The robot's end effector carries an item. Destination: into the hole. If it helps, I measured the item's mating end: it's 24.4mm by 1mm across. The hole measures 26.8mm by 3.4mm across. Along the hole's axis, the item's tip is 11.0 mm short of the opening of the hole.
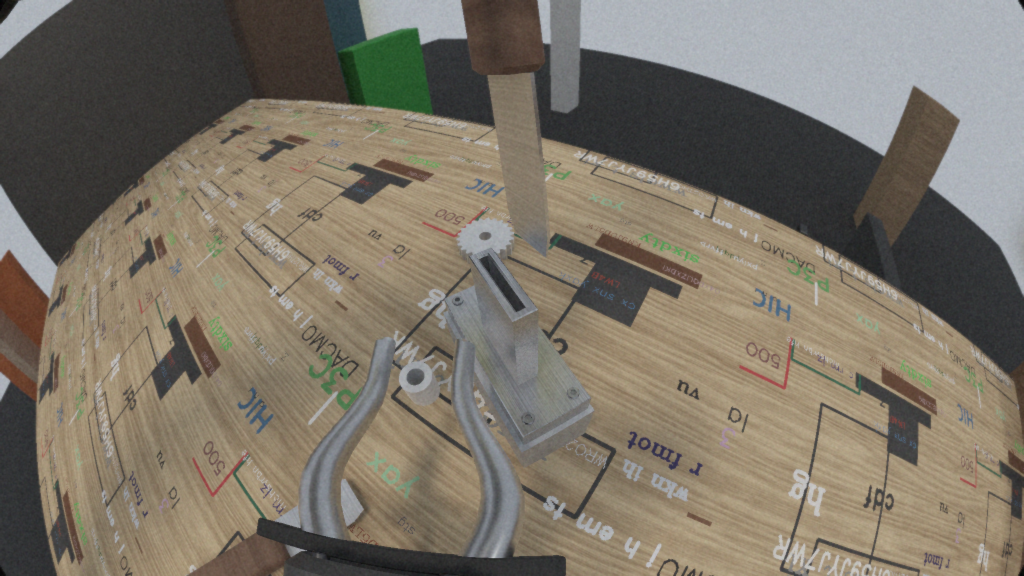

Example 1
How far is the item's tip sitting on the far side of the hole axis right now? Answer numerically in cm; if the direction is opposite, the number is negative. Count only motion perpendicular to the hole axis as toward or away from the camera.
0.5

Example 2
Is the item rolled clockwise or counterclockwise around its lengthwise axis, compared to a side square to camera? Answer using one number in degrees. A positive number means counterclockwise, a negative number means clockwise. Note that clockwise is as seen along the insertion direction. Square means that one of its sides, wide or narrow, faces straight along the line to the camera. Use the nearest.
26

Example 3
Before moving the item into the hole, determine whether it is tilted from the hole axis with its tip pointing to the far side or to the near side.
near side

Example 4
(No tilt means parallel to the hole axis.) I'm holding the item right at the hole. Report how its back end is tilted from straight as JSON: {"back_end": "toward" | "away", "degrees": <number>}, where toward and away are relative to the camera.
{"back_end": "away", "degrees": 12}

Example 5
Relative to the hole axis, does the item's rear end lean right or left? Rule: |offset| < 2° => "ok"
left

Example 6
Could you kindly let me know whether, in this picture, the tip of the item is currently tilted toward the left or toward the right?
The tip is tilted toward the right.
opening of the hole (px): (500, 280)
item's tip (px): (530, 243)
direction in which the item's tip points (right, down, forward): [0.13, 0.78, 0.61]
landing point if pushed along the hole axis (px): (530, 267)
